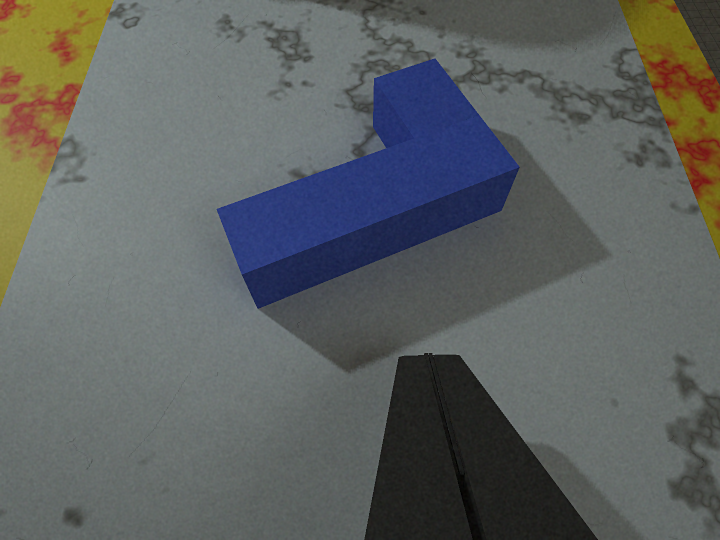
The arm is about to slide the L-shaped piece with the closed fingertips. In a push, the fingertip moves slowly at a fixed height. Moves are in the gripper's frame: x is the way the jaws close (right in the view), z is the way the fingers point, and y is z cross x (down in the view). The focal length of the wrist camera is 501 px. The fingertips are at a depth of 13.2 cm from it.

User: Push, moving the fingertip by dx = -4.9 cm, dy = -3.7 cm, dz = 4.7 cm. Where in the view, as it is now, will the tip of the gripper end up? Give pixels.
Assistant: (257, 187)

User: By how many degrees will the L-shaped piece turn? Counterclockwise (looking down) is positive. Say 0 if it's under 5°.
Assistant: -32

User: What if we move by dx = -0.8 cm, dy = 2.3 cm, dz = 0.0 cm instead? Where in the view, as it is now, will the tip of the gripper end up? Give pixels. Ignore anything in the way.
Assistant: (396, 433)

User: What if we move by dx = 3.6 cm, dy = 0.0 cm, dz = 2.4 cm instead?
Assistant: (532, 315)
